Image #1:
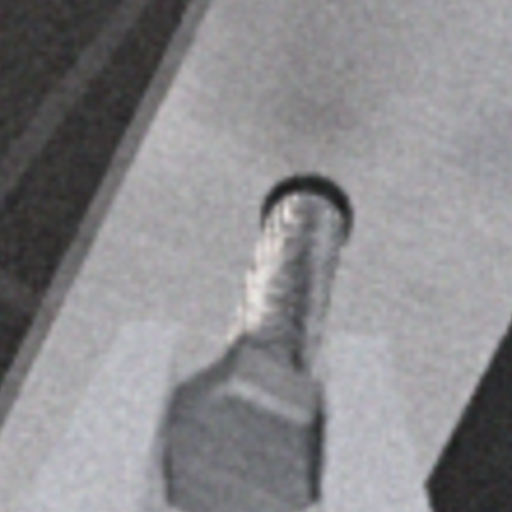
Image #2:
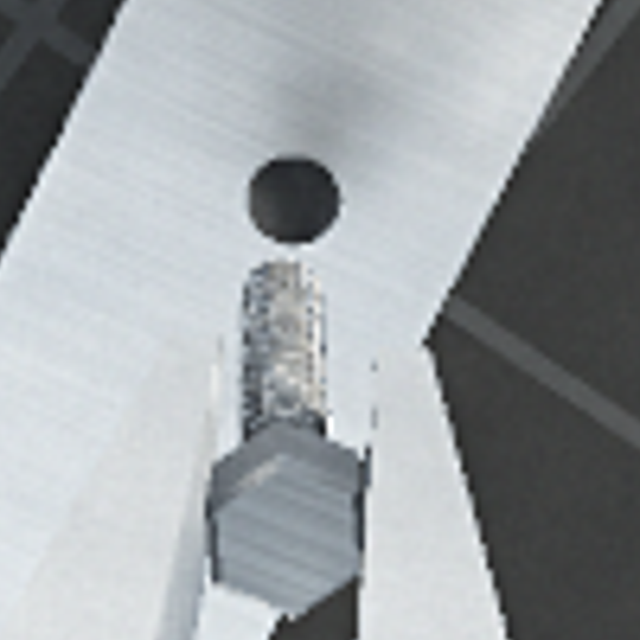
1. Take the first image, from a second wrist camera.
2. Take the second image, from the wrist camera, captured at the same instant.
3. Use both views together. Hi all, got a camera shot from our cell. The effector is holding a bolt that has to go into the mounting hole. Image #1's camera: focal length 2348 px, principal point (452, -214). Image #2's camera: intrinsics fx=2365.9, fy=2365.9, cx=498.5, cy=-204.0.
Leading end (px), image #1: (305, 229)
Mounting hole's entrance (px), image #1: (306, 218)
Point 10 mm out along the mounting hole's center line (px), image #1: (301, 279)
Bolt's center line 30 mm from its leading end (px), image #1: (240, 460)
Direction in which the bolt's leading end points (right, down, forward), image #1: [0.05, -0.20, 0.98]
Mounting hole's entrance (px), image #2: (293, 200)
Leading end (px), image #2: (281, 293)
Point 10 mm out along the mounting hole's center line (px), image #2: (283, 260)
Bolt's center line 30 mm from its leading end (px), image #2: (287, 536)
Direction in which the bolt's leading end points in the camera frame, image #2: [-0.10, -0.20, 0.98]
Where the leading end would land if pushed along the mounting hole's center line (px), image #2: (290, 239)
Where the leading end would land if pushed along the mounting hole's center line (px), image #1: (309, 179)

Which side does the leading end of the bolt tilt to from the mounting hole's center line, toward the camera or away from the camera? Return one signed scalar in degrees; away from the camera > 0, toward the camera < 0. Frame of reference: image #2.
1

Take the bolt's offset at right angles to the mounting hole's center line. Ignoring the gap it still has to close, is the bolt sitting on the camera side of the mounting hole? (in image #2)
No

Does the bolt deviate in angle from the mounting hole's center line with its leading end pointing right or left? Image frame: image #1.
Right

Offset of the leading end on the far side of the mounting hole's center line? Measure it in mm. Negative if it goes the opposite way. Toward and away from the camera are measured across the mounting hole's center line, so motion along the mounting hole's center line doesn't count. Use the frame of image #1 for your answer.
-2.7
